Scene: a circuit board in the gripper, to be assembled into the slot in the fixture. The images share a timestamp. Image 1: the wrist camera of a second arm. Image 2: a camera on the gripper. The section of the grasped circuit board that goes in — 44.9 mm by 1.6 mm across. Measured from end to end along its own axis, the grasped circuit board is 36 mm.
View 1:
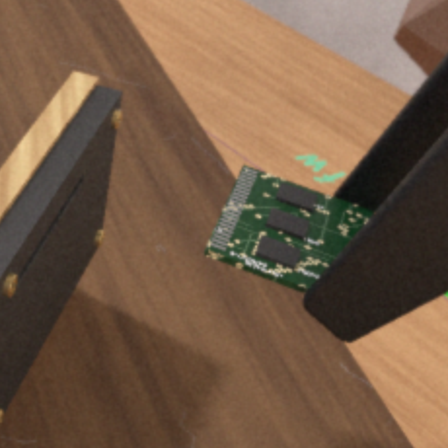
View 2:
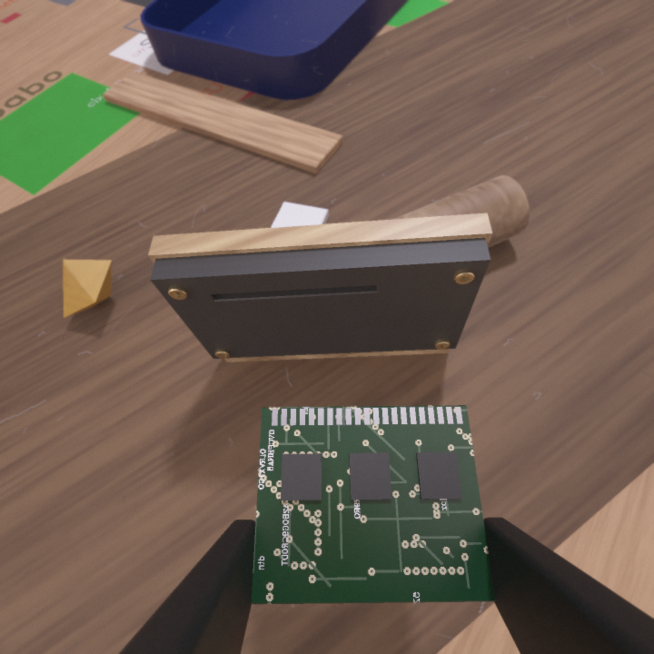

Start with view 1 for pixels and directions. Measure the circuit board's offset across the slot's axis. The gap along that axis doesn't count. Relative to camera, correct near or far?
Near
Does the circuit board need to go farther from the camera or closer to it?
Closer to the camera, by 11.7 mm.
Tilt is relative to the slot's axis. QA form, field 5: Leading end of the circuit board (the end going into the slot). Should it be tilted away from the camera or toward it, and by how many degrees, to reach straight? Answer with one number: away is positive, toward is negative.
3°
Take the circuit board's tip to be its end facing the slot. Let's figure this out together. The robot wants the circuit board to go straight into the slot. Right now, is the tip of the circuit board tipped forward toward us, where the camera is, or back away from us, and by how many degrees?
Forward toward us, 3 degrees.
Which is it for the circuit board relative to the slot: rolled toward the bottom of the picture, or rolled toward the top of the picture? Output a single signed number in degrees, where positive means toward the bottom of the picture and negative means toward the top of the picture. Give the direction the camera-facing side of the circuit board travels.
-5
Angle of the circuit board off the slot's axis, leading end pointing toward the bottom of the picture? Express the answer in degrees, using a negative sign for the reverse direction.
-5
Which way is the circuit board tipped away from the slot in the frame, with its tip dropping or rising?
rising
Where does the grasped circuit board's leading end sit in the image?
(224, 206)
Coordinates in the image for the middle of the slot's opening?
(54, 224)
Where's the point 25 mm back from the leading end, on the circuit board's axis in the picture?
(331, 246)
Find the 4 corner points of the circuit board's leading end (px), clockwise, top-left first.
(243, 164), (241, 170), (203, 254), (205, 248)
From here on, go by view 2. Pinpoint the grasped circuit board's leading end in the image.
(364, 406)
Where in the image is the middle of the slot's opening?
(293, 293)
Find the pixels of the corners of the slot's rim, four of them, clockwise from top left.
(211, 295), (376, 286), (376, 292), (214, 300)
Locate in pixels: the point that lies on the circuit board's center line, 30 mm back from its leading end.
(371, 562)
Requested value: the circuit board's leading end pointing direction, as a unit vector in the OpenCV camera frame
[-0.01, -0.92, 0.40]
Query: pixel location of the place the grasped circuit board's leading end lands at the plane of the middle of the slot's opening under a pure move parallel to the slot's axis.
(358, 278)
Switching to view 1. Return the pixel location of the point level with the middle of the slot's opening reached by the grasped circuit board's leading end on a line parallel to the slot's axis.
(81, 166)
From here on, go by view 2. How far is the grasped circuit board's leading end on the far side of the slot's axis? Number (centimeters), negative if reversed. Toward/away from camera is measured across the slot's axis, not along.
-0.74
